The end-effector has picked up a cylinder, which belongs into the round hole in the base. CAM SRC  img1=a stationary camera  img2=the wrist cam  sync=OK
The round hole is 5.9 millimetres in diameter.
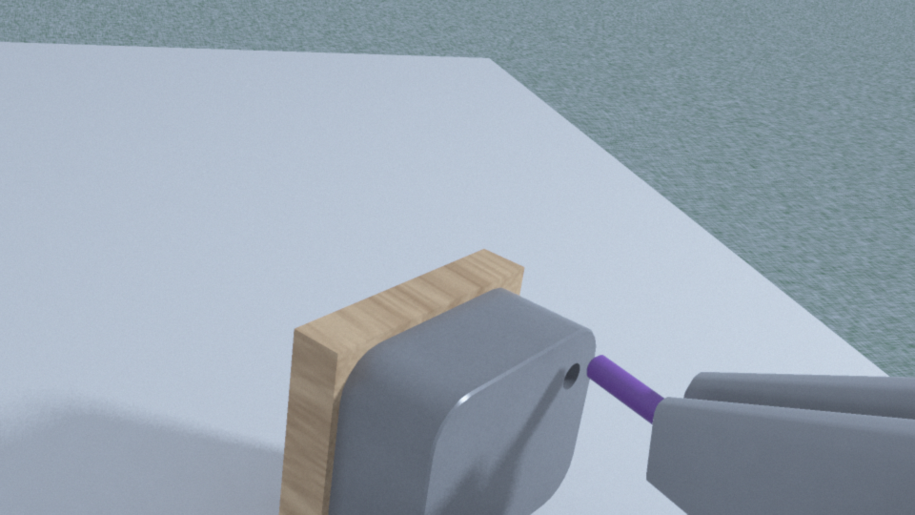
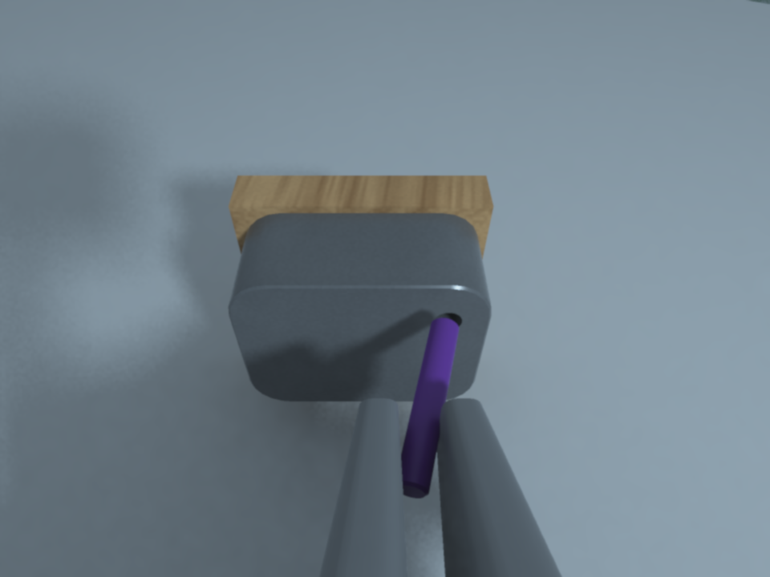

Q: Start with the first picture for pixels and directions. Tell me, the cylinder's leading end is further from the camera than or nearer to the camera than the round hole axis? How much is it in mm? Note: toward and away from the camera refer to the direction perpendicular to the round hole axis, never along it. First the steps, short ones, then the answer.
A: The first picture: tip at [594, 365], round hole at [571, 376]
The second picture: tip at [445, 325], round hole at [447, 321]
Let g be the gap along the axis, d the offset away from the first picture's camera, and s the offset downward in the first picture
s ≈ -4.0 mm
In the first picture it looks 3.1 mm out along the axis: 0.92 g + 0.4 d = 3.1
In the second picture it looks -0.5 mm across the axis (right is positive): 0.74 d - 0.67 s = -0.5
Solving: g = 5.2 mm, d = -4.3 mm
Final answer: Nearer, 4.3 mm
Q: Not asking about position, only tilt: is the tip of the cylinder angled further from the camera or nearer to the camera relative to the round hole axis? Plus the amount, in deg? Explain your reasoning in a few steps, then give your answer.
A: If it were straight, the cylinder would be seen about 68° from end-on
It's seen about 56° from end-on
Its rear end leans 68 - 56 = 12° nearer to the camera, so its tip points further from the camera
Final answer: Further, 12 degrees
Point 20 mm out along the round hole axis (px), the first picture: [658, 420]
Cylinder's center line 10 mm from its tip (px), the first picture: [631, 391]
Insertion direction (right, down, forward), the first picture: [-0.77, -0.36, 0.52]
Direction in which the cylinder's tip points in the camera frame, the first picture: [-0.60, -0.43, 0.68]
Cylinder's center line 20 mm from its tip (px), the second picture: [426, 418]
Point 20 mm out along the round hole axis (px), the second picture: [458, 409]
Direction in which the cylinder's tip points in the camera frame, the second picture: [0.24, -0.72, 0.65]
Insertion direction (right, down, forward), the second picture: [0.00, -0.74, 0.68]
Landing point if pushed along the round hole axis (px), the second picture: [442, 304]
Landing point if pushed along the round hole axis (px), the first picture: [572, 354]
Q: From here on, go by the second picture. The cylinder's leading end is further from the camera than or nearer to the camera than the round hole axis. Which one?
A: Nearer
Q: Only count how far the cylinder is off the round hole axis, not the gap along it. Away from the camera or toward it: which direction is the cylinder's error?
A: Toward the camera.
